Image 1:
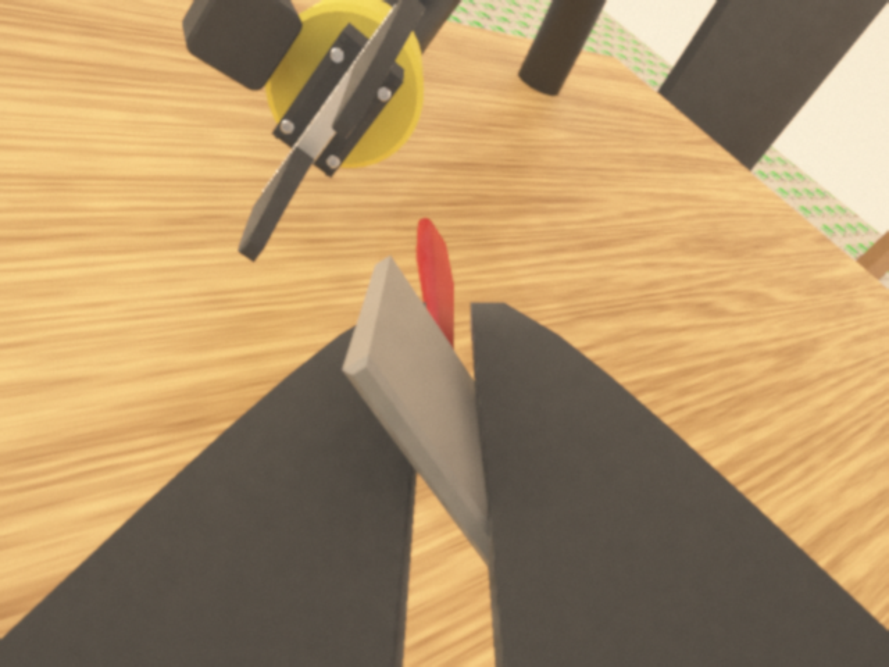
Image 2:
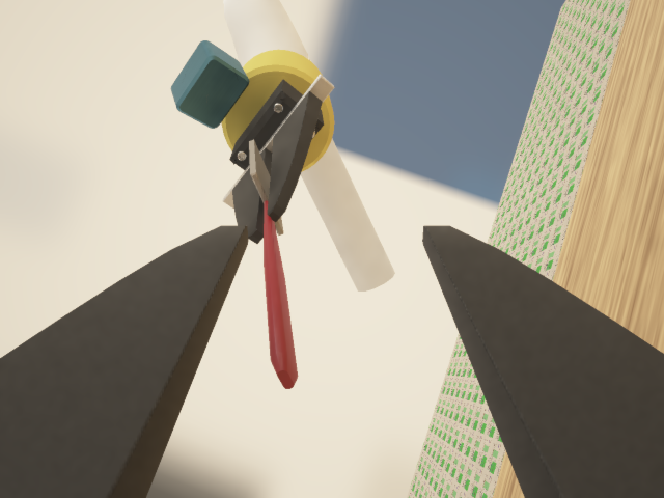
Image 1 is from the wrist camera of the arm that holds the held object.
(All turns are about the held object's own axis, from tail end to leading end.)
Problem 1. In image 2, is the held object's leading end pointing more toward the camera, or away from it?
Toward
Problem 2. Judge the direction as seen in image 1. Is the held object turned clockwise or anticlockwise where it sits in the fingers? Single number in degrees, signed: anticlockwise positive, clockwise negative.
+32
